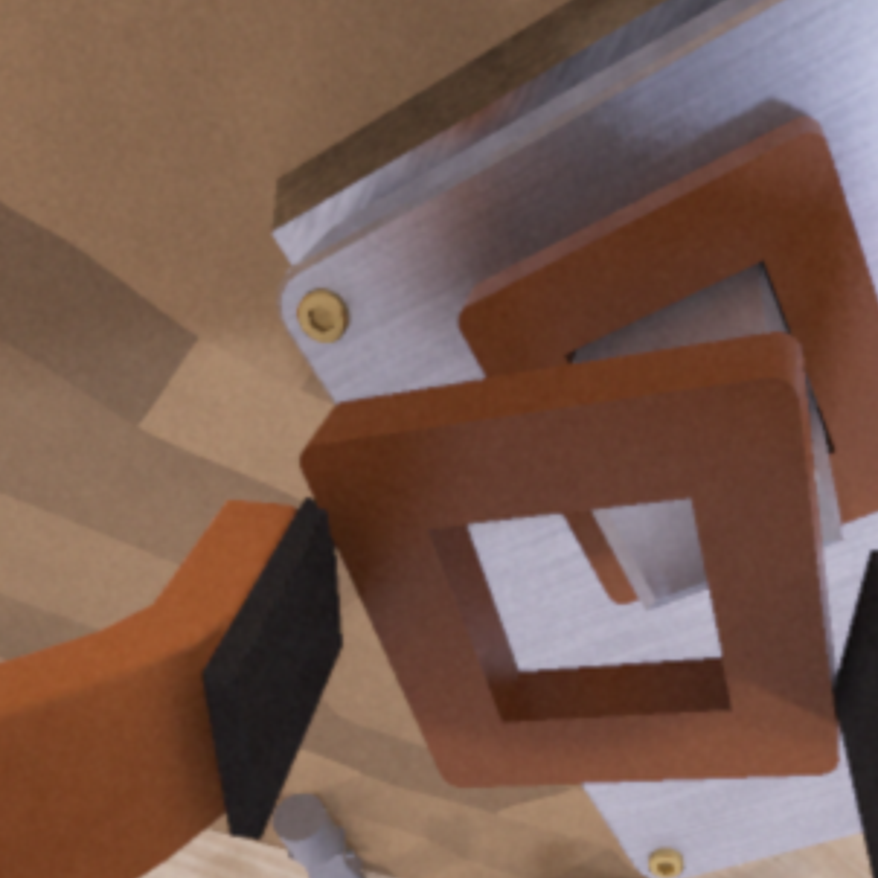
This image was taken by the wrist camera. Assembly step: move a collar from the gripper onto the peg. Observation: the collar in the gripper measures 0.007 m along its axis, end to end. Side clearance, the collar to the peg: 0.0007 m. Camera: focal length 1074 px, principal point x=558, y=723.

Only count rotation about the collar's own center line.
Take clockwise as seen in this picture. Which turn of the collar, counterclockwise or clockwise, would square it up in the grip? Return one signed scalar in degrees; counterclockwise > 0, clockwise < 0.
-18

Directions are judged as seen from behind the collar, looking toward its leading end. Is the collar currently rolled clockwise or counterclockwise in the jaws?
Counterclockwise

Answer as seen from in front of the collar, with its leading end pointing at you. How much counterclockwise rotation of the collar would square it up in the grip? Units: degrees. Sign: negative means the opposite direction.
18

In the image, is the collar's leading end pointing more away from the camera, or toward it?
Away
